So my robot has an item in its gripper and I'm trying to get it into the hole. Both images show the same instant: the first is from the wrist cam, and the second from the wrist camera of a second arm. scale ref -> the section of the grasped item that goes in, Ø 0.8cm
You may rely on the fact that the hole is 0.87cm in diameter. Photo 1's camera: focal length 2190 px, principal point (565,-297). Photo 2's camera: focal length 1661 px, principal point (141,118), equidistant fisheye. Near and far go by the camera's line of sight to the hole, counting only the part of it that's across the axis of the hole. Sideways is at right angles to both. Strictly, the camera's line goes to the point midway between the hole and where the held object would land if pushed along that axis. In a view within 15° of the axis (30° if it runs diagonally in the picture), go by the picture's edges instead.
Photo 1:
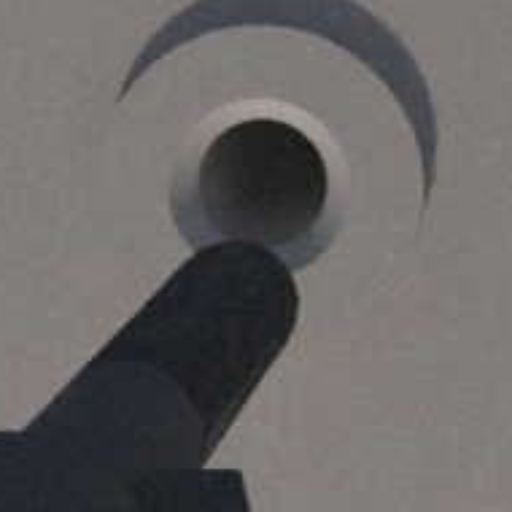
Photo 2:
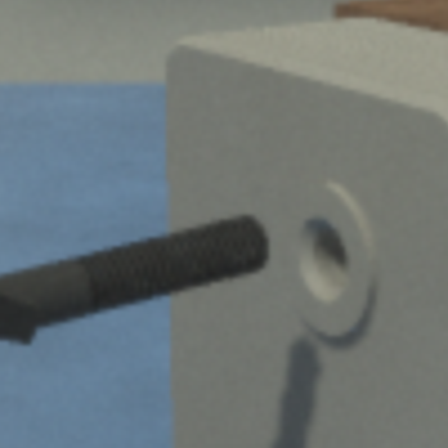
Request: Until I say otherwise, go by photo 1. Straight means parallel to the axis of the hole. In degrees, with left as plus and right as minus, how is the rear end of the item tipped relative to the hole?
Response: +4°
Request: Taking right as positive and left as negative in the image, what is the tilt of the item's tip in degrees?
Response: 4°
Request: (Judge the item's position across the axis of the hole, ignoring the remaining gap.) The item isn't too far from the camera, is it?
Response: Yes, it is.
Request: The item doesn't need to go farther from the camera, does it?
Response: No, it doesn't.
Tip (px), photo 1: (236,302)
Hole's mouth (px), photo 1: (259,189)
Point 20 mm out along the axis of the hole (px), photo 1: (209,271)
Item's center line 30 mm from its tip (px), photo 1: (110,456)
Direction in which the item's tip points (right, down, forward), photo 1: [0.05, 0.03, 1.00]
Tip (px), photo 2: (253,242)
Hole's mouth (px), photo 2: (322,259)
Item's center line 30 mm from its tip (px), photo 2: (59,292)
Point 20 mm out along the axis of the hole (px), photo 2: (199,284)
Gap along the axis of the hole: 11 mm
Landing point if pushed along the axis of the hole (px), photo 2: (321,229)
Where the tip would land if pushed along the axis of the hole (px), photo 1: (262,253)
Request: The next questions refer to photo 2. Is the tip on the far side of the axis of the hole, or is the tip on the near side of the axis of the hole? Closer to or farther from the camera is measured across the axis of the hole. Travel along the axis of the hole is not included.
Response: Near side
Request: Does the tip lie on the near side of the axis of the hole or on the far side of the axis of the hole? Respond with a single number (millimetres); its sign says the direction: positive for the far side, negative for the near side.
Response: -1
